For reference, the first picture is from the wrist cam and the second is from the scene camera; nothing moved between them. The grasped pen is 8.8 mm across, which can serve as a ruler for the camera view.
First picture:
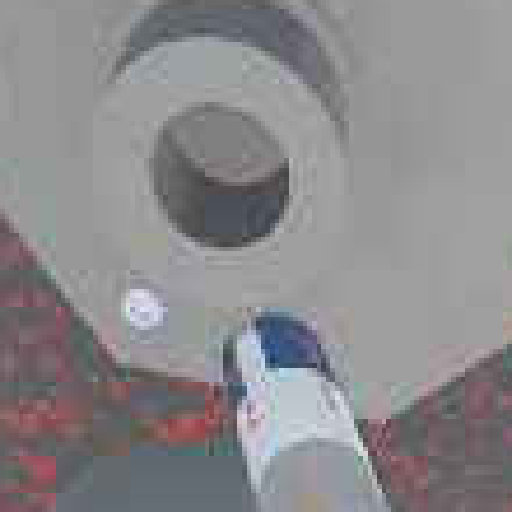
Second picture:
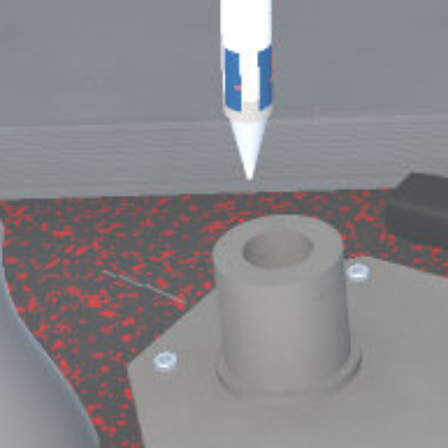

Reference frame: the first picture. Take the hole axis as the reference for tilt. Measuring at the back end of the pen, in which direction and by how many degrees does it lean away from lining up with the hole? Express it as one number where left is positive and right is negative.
-8°

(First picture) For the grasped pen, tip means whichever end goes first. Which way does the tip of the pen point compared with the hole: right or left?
Left

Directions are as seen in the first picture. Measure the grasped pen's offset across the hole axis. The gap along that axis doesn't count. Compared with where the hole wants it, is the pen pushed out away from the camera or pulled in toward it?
Pushed out

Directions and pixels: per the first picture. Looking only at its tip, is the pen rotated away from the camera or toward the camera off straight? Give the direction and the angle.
Away from the camera, 3°

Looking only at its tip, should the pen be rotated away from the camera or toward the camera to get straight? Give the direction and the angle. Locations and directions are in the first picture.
Toward the camera, 3°

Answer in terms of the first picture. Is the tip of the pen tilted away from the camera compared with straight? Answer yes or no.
yes

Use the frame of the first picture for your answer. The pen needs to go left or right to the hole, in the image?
Left

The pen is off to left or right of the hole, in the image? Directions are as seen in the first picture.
Right

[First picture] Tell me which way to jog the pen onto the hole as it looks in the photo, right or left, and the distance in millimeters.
Left, 5 millimeters
